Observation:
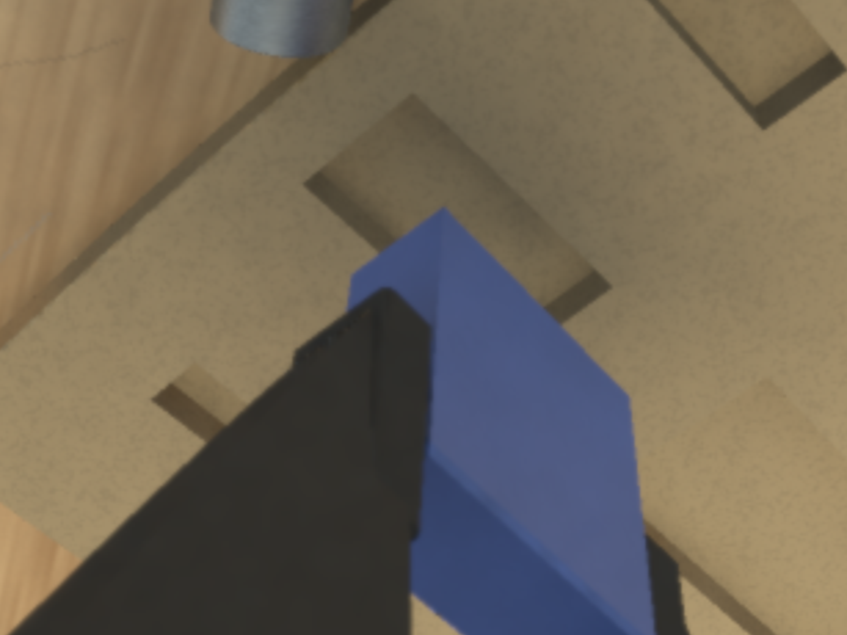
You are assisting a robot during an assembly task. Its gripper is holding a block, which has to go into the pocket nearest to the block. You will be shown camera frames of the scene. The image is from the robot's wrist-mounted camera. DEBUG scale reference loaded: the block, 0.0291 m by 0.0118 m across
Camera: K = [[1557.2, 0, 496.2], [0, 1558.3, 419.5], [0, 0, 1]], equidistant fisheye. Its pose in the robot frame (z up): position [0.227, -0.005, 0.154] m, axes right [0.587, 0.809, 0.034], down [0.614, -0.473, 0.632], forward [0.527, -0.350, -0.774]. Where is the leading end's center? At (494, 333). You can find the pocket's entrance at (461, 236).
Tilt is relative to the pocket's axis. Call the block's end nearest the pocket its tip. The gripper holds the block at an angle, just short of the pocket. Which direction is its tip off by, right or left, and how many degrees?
Right, 2 degrees
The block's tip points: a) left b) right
b
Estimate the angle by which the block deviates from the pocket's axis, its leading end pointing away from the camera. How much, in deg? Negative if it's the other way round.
1
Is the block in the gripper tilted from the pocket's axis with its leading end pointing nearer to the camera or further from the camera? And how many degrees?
Further, 1°
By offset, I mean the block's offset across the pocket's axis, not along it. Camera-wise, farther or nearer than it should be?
Nearer
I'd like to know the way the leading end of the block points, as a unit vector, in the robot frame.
[0.04, 0.02, -1.00]
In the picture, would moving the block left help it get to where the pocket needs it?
Yes
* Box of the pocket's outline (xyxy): [301, 92, 613, 365]
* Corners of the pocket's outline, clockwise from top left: (301, 184), (412, 92), (613, 287), (504, 365)
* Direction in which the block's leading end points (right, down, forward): [0.00, -0.61, 0.79]
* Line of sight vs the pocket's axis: 32°
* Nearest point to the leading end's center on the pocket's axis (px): (464, 352)
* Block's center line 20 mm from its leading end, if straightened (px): (501, 464)
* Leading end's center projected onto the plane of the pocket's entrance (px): (487, 218)
